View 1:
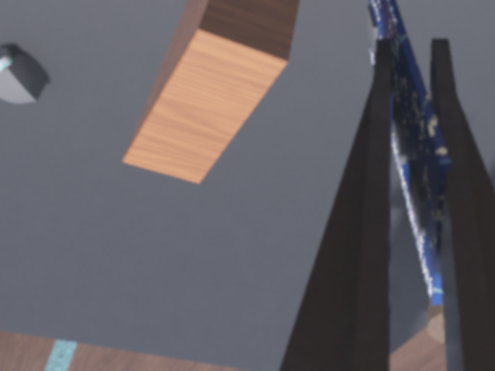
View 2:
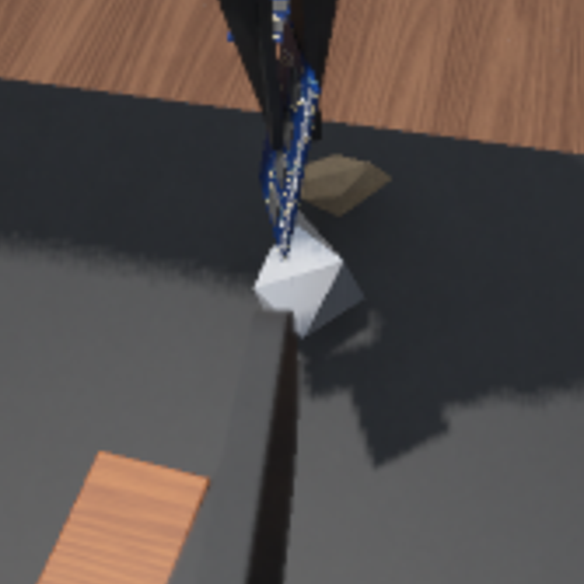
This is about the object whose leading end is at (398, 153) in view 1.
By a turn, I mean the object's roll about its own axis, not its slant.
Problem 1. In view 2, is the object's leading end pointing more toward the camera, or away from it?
Toward
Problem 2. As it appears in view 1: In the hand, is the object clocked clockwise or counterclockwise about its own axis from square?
Counterclockwise
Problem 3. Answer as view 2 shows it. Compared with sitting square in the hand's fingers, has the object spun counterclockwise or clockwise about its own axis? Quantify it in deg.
Clockwise, 12°
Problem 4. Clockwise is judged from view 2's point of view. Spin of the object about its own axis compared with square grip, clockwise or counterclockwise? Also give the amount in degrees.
Clockwise, 12°
